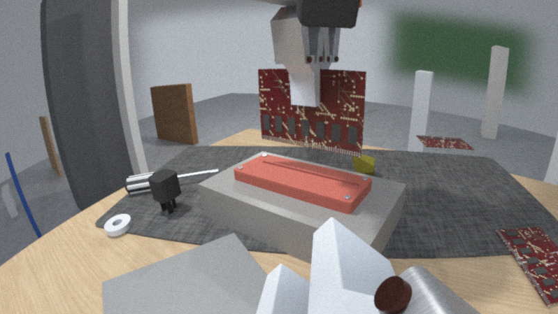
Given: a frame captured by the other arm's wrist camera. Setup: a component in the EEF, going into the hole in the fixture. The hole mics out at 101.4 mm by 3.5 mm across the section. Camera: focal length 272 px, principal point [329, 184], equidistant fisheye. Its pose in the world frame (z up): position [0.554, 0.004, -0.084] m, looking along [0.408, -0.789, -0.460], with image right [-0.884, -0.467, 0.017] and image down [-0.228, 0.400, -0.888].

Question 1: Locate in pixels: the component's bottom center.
[306, 146]
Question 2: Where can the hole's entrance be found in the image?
[306, 172]
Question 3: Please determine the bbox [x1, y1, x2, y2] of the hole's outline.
[262, 161, 359, 185]
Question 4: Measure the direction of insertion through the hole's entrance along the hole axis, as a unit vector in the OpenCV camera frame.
[-0.02, 0.89, 0.46]
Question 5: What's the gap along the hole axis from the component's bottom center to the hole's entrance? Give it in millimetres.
24.0 mm
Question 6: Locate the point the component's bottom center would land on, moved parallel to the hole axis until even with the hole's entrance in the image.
[307, 172]
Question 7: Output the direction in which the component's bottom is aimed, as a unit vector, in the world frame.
[0.00, 0.00, -1.00]
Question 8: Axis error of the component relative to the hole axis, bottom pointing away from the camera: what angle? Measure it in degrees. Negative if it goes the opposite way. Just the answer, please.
0
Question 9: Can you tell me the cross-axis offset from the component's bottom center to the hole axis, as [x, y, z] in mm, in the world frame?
[0.9, 0.0, 0.0]
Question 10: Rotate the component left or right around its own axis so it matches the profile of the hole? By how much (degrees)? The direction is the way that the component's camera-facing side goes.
0°
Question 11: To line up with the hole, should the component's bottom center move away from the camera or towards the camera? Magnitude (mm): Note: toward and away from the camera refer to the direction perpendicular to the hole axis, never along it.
away, 0.5 mm
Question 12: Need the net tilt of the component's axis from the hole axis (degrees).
0°
